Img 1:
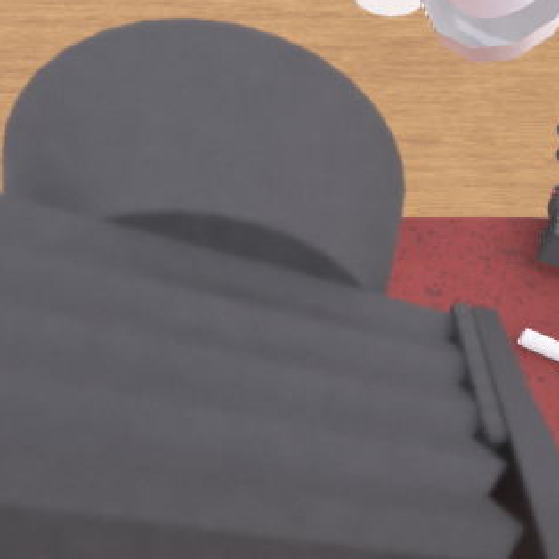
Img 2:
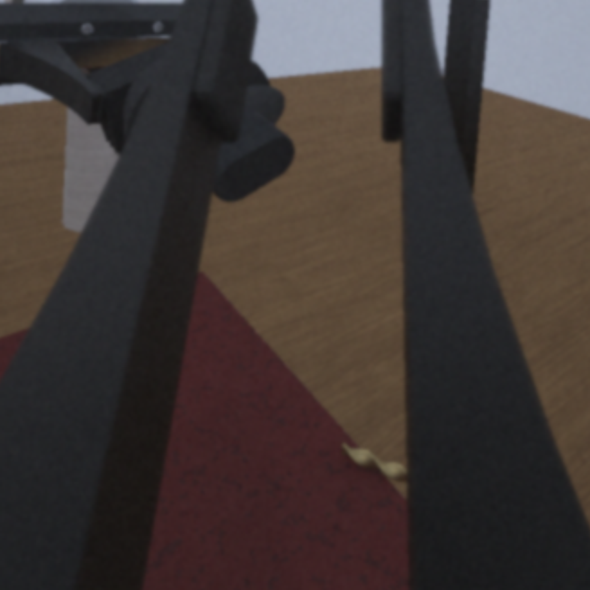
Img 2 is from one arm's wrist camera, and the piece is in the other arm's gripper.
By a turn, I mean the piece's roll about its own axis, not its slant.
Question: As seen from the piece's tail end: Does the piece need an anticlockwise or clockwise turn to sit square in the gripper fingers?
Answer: Anticlockwise
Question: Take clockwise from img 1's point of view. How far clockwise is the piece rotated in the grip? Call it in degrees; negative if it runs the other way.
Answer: 20.8
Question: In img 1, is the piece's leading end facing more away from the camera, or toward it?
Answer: Away
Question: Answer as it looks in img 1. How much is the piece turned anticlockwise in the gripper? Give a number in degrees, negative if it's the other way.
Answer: -20.8
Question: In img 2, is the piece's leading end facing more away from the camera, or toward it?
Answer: Toward
